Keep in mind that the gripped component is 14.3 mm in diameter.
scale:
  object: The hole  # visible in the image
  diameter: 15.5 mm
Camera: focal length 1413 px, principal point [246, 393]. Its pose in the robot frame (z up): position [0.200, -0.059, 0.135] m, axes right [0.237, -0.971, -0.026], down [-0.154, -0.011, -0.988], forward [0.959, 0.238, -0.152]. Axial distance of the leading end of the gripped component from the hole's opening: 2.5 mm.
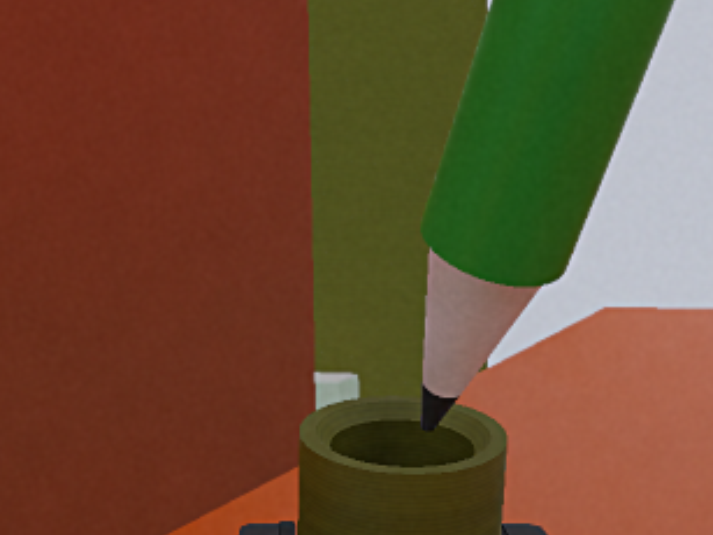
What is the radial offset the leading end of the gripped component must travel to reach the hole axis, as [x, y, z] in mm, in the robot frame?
[4.1, 3.0, 1.0]
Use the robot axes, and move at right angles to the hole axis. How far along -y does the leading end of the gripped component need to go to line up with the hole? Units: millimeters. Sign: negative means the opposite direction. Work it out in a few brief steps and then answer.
Move right ≈ -2.5 mm, along [0.11, -0.99, -0.05]
Move to the far side ≈ 4.5 mm, along [0.97, 0.10, 0.20]
y: -2.5 × -0.99 + 4.5 × 0.1 = 2.9 mm
So: -2.9
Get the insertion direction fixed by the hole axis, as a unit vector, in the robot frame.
[0.19, 0.07, -0.98]
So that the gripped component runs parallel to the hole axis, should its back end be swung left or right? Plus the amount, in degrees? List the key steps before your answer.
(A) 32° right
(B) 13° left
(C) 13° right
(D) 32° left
Leading end at [427, 427]
30 mm back along its center line: [518, 176]
If it were straight, that would be at [441, 137]
The difference has a component of 75.9 px right
At about 10.81 px/mm, that's 75.9 / 10.81 = 7.0 mm
Its back end leans asin(7.0 / 30) = 13° that way, so its leading end points left
So: B
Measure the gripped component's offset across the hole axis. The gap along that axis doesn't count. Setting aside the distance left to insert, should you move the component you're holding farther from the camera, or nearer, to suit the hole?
Farther
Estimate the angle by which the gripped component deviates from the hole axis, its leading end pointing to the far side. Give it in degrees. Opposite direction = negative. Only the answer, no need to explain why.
16
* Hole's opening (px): [402, 432]
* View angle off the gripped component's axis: 54°
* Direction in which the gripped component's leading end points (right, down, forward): [-0.20, 0.77, 0.60]
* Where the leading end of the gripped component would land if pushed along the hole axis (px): [426, 449]
